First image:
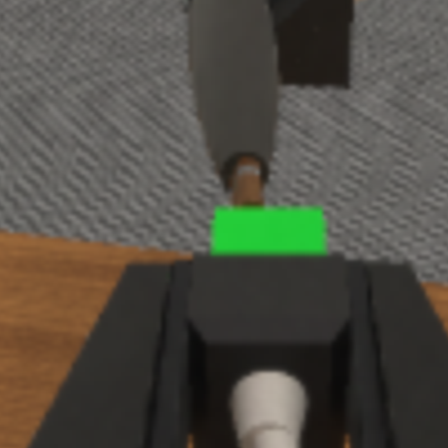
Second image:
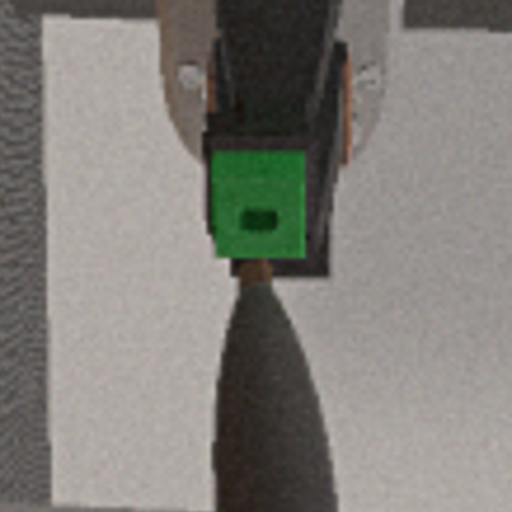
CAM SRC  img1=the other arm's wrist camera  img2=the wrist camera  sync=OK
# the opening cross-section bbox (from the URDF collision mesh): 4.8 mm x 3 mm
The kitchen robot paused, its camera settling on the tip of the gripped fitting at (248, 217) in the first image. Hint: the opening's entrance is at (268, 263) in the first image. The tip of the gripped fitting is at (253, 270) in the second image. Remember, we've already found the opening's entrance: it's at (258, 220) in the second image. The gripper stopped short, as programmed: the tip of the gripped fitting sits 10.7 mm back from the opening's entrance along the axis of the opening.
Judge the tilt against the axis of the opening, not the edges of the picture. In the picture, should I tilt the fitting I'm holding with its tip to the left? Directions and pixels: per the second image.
No
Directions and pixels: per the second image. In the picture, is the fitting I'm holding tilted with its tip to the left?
Yes
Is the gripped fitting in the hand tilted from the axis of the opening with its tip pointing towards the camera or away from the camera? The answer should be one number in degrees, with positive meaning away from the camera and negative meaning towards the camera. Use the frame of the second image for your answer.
-3
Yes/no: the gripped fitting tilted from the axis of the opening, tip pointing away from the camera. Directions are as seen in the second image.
no
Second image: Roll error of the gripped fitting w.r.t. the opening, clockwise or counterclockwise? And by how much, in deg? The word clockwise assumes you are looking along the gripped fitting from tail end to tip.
Hard to tell from this view: somewhere between 2° clockwise and 26° counterclockwise. A closer look or another angle would help.
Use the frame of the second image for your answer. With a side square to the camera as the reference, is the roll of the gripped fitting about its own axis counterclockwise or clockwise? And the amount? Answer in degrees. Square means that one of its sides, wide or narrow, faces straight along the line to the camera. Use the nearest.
Unclear from this view: somewhere between 9° clockwise and 25° counterclockwise. I'd look again from closer, or from another side.
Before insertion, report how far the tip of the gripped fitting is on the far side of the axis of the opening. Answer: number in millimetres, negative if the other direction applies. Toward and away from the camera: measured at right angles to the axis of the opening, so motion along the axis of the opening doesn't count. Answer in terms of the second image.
+2
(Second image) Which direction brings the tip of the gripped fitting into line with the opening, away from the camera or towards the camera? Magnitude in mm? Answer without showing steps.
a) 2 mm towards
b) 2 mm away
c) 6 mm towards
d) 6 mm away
a
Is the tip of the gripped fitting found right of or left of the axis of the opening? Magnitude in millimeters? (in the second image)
0 mm
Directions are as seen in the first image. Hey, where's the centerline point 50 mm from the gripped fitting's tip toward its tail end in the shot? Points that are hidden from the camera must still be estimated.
(229, 27)
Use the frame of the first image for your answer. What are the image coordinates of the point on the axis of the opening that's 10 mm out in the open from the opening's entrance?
(268, 216)
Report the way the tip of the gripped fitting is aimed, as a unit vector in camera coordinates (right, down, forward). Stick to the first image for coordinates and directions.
[0.06, 0.59, -0.80]
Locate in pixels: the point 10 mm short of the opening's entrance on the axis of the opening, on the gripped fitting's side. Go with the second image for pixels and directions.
(257, 251)
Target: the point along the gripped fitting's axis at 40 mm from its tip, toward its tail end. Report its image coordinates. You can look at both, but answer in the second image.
(271, 454)
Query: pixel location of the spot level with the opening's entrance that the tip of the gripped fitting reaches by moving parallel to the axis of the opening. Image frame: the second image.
(255, 236)
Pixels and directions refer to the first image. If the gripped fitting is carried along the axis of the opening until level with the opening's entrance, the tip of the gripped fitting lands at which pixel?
(247, 267)
